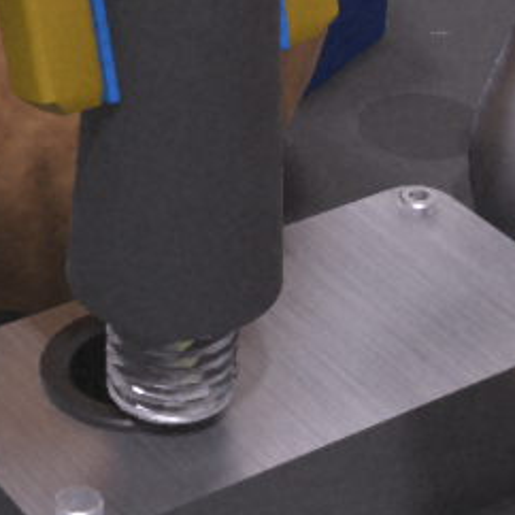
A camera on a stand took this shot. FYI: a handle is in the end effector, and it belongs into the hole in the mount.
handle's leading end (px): (170, 384)
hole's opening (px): (138, 361)
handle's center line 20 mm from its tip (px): (175, 247)
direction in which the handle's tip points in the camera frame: [-0.04, 0.71, 0.70]
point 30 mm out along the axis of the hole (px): (137, 146)
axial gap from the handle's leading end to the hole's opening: 2 mm
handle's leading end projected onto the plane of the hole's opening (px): (170, 396)

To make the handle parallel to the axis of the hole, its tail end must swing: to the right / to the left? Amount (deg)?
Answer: 1.2° left

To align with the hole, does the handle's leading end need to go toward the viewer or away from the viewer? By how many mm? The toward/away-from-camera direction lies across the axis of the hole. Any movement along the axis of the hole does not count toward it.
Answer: 7 mm away

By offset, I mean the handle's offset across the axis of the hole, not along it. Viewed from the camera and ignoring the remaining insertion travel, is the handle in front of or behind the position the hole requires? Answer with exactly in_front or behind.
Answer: in_front

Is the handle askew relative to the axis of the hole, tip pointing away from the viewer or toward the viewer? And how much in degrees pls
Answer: 2.2° away

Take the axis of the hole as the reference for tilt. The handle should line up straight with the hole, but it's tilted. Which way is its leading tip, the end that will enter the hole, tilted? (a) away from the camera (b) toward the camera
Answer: a

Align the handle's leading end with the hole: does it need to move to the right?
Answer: no

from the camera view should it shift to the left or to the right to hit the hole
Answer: to the left
